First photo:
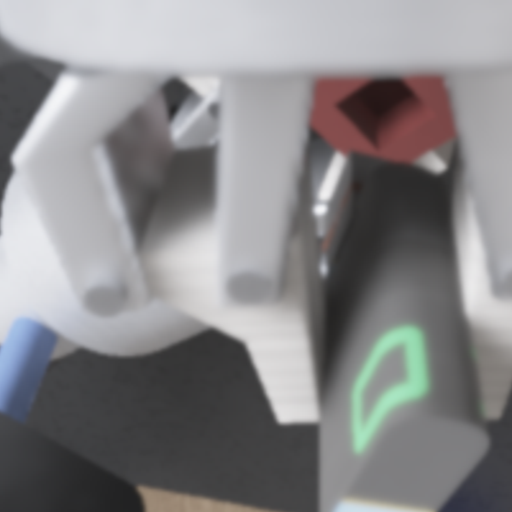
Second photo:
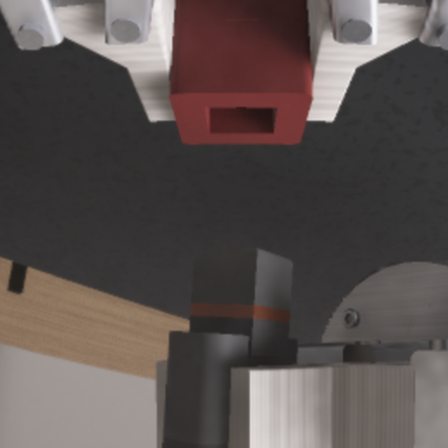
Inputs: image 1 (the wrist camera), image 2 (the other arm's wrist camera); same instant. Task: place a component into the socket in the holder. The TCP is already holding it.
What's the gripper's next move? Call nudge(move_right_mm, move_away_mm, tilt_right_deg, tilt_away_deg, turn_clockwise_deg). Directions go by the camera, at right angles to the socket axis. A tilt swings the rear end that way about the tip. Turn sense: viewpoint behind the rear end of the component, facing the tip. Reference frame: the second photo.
nudge(-0.6, 1.9, 4, 0, 32)
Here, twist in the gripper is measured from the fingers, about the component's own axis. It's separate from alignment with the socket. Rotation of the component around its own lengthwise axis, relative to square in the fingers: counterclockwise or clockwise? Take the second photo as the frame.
Clockwise
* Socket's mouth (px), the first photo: [384, 109]
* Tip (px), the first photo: [374, 187]
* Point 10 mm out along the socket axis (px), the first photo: [385, 136]
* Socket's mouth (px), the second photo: [241, 121]
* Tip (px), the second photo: [244, 255]
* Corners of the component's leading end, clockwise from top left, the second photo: [197, 250], [257, 248], [290, 259], [234, 261]
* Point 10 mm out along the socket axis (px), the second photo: [241, 173]
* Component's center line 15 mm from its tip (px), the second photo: [239, 345]
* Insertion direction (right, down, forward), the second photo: [0.00, -0.99, 0.14]
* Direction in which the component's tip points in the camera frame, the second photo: [0.06, -0.99, 0.15]
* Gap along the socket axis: 24.8 mm
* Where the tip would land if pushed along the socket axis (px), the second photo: [244, 117]
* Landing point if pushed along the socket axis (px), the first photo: [373, 113]
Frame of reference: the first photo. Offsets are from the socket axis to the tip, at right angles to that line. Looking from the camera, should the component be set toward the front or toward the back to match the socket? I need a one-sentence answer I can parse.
It should be set toward the front.
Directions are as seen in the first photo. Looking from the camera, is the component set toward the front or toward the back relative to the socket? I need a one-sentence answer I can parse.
It is set toward the back.
